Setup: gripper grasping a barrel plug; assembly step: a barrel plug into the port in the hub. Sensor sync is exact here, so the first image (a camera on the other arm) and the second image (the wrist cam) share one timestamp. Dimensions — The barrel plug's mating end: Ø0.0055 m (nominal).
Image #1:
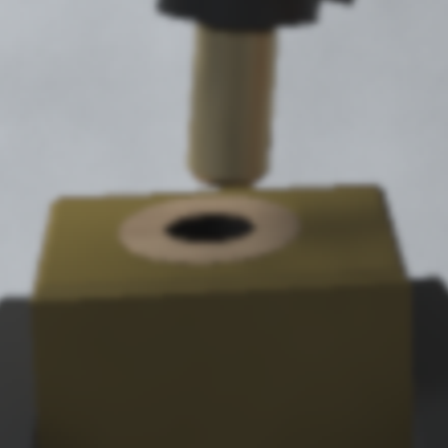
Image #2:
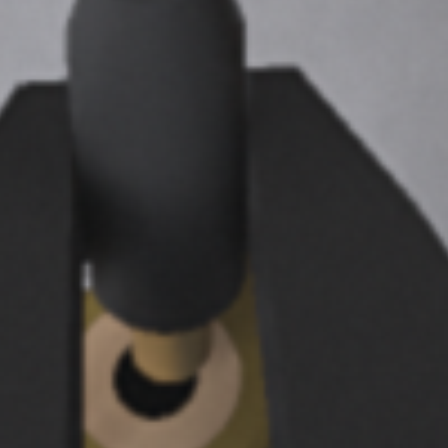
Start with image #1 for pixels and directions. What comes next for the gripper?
Swing the barrel plug's rear end 6° left and 6° towards the camera, pivoting on its tip. Move the barrel plug 1.2 mm left and 0.6 mm away from the camera. Then guide it straight in.
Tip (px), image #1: (227, 182)
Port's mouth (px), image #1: (210, 228)
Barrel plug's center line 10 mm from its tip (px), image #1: (237, 30)
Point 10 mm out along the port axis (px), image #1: (204, 82)
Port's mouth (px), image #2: (155, 377)
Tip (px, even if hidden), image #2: (172, 350)
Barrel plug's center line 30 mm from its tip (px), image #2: (158, 84)
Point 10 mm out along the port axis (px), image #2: (152, 319)
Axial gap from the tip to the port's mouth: 3.4 mm
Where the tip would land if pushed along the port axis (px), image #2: (173, 369)
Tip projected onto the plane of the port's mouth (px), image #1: (228, 231)
